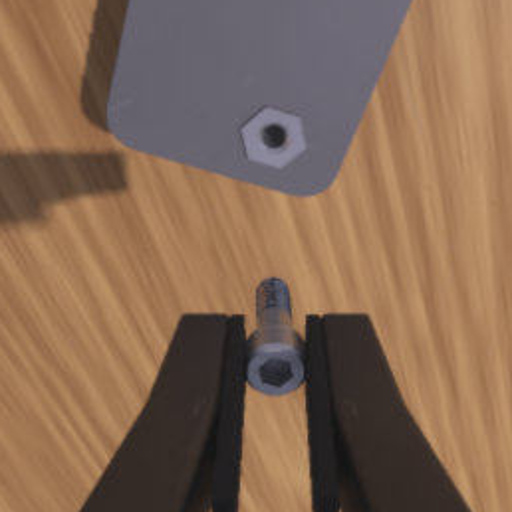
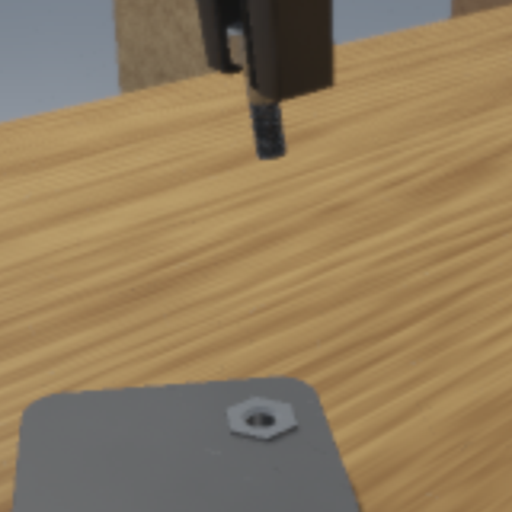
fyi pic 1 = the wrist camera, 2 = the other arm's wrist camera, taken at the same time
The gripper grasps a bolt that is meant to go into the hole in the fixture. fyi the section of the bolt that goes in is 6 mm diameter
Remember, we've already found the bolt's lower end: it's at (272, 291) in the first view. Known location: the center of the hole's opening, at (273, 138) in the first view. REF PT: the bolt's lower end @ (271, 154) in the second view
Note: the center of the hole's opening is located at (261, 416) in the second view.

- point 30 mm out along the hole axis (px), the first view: (273, 199)
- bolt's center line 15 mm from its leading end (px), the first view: (274, 337)
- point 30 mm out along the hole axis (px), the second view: (261, 293)
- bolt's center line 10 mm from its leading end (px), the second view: (264, 103)
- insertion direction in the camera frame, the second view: [0.00, 0.85, 0.52]
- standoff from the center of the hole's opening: 58.5 mm
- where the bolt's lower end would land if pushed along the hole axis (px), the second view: (270, 414)
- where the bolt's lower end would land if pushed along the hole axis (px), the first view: (273, 147)
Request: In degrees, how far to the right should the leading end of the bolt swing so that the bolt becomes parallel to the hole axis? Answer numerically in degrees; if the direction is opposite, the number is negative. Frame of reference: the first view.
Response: +1
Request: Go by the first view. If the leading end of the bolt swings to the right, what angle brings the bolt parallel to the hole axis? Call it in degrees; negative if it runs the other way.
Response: +1
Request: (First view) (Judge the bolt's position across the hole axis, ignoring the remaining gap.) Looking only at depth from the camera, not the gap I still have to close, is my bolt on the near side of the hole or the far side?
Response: It's on the far side.
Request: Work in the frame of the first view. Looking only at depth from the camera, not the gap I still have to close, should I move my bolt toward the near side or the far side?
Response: Toward the near side.
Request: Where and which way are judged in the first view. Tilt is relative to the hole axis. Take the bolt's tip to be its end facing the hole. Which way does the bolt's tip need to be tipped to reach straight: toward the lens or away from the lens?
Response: Toward the lens, by 9°.
